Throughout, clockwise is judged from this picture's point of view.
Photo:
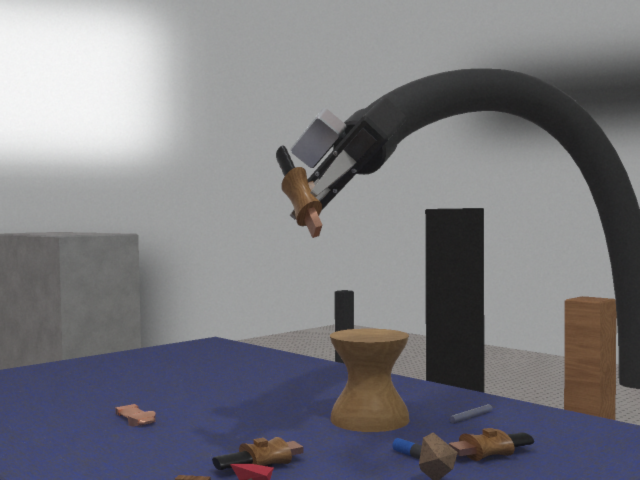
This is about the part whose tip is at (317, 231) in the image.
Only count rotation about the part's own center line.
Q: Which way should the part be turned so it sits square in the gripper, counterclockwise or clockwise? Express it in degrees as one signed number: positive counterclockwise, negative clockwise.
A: -26.6
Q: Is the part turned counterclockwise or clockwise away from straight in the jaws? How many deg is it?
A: 26.6° counterclockwise
